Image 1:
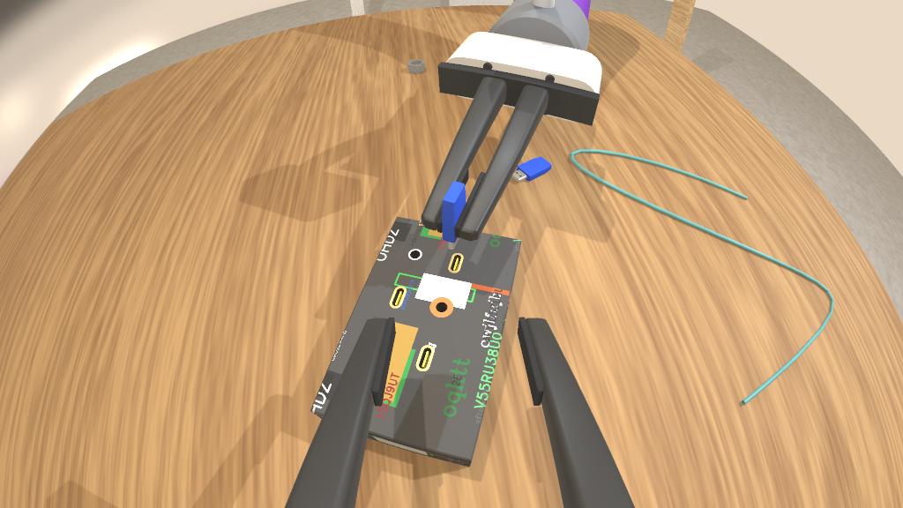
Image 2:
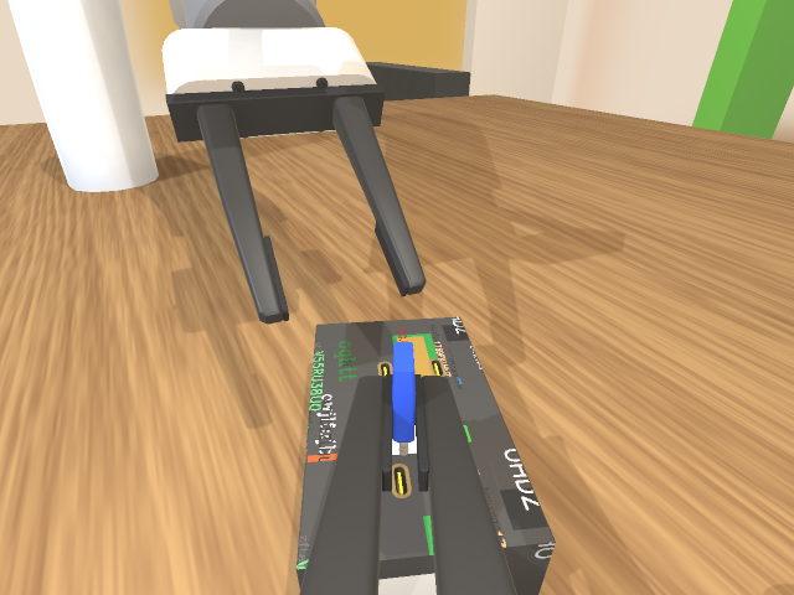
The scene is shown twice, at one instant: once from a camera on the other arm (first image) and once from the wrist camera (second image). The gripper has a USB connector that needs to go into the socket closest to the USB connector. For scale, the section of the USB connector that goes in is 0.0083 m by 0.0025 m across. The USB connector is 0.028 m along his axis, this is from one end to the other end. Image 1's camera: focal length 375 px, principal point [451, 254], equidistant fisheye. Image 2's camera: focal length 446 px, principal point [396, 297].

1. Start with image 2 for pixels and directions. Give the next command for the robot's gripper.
Turn the USB connector 6° anticlockwise, as seen from its rear end. Shift the USB connector 0.6 mm to the left. Then slide it straight in.
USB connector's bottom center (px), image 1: [454, 242]
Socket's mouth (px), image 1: [455, 262]
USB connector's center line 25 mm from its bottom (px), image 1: [454, 198]
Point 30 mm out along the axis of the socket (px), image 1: [455, 215]
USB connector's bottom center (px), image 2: [403, 443]
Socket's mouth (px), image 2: [400, 480]
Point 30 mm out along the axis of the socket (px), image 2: [402, 398]
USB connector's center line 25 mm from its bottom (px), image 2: [403, 367]
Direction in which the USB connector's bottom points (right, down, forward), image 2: [0.00, 0.86, 0.51]
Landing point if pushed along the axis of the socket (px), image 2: [402, 479]
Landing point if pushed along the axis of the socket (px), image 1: [454, 262]
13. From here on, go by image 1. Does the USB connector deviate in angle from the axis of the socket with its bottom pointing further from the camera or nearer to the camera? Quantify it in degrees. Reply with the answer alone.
0°
